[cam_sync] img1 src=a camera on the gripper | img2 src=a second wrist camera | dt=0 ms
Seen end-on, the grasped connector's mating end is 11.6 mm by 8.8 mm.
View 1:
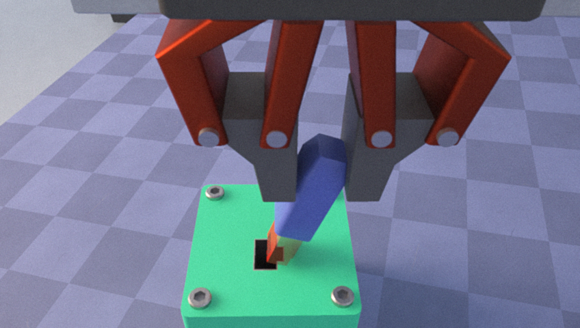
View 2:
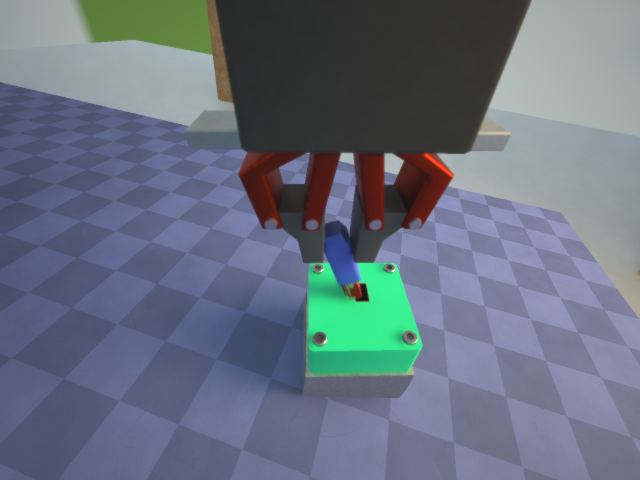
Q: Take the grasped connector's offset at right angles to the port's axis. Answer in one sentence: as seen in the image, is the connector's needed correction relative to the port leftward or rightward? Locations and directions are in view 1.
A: Its needed correction is leftward.

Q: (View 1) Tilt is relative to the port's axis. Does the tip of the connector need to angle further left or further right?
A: Further right

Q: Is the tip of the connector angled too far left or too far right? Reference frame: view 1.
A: Too far left
